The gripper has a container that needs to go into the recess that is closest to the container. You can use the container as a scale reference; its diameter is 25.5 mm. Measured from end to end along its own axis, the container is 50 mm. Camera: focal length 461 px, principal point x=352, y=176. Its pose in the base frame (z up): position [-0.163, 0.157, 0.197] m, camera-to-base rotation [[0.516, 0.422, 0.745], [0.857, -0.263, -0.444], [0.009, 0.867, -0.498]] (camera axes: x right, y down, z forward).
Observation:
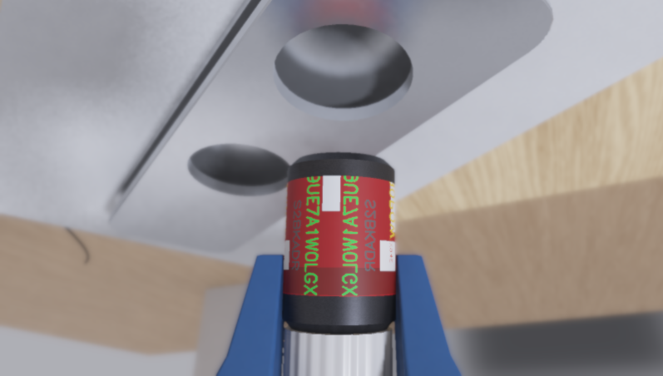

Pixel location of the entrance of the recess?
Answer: x=343, y=78
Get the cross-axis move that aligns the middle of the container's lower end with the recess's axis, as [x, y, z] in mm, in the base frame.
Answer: [-10.6, 7.1, 0.0]
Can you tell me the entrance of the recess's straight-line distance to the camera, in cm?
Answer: 10.9 cm
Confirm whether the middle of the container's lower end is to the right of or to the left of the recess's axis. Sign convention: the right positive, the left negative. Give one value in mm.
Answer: -0.3
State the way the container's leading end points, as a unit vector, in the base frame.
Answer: [-0.27, 0.18, -0.95]
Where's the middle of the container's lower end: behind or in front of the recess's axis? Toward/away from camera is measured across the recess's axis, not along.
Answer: behind
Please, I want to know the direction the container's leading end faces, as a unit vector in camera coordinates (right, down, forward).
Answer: [0.01, -0.98, 0.19]
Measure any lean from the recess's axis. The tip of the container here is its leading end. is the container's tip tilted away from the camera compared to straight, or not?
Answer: no
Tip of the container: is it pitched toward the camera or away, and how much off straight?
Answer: Toward, 19°
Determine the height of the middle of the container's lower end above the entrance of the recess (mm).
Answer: 15.0
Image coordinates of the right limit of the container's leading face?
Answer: x=386, y=163
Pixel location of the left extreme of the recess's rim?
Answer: x=273, y=78
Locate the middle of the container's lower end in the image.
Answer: x=341, y=162
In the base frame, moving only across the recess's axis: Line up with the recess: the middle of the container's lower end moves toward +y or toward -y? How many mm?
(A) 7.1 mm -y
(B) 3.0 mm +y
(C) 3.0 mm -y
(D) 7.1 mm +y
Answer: D
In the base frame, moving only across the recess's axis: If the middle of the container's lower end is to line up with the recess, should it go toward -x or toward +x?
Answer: -x
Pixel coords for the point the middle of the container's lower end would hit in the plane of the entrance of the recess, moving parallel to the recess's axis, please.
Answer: x=341, y=112
